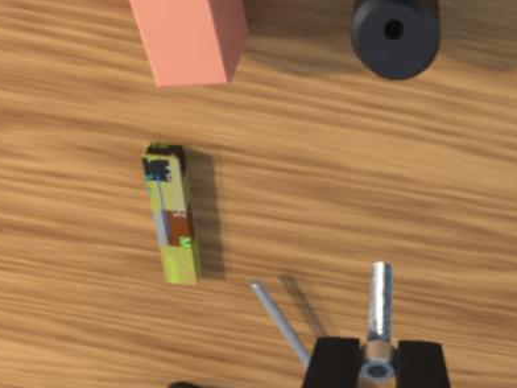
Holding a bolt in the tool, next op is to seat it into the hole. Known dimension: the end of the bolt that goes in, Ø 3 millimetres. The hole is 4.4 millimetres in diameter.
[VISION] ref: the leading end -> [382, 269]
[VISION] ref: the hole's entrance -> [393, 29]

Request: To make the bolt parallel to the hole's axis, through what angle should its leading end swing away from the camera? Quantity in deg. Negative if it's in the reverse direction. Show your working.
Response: If it were straight, the bolt would be seen about 44° from end-on
It's seen about 44° from end-on
Its tail end leans 44 - 44 = 0°
=> 0
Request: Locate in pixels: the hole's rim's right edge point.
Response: [404, 30]
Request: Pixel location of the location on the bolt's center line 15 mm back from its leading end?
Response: [378, 354]
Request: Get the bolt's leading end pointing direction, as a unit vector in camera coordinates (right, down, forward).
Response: [0.08, -0.75, 0.65]
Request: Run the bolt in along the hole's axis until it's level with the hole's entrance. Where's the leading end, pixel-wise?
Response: [393, 29]
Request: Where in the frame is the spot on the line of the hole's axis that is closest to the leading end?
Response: [382, 269]
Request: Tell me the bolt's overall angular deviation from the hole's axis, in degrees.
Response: 0°
